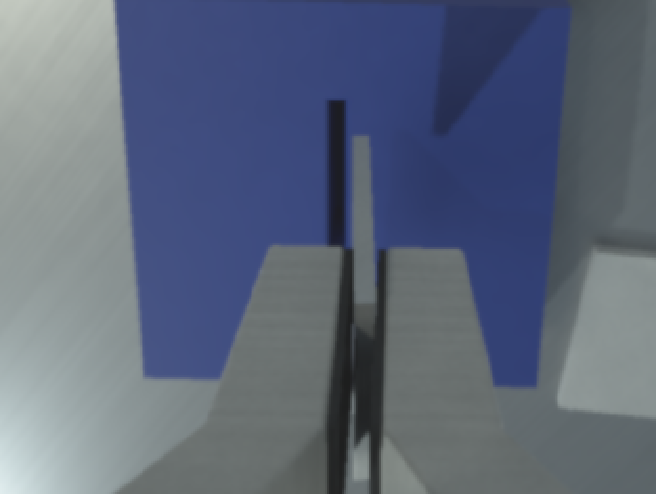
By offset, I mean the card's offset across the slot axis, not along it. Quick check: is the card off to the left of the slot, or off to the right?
It's off to the right.

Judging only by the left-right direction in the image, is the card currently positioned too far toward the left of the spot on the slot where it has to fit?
No

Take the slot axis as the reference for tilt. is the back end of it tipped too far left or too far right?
right

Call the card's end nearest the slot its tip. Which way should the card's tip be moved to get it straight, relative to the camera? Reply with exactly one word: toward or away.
away

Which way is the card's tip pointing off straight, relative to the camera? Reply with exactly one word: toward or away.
toward

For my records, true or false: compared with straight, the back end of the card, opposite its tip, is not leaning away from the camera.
False

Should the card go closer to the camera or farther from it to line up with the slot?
Farther

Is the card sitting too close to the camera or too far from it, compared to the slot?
Too close
